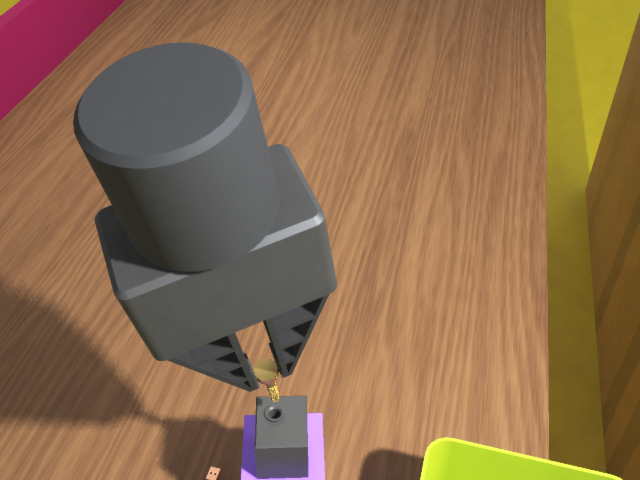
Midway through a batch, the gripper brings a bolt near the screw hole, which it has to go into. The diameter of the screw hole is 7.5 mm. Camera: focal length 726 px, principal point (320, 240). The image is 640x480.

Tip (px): (275, 397)
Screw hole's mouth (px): (274, 412)
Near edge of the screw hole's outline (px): (274, 417)
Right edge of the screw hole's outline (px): (280, 412)
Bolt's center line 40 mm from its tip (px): (266, 373)
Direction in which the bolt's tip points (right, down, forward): [0.07, 0.54, 0.84]
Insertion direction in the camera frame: [0.00, 0.75, 0.66]
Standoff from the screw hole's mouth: 15.3 mm

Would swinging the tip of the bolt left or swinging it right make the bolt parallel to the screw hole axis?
Left

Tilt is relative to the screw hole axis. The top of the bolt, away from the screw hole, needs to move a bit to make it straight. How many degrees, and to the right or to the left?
6° to the right

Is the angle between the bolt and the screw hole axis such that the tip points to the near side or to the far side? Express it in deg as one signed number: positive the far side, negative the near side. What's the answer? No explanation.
15

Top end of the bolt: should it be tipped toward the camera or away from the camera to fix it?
away
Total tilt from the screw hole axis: 16°
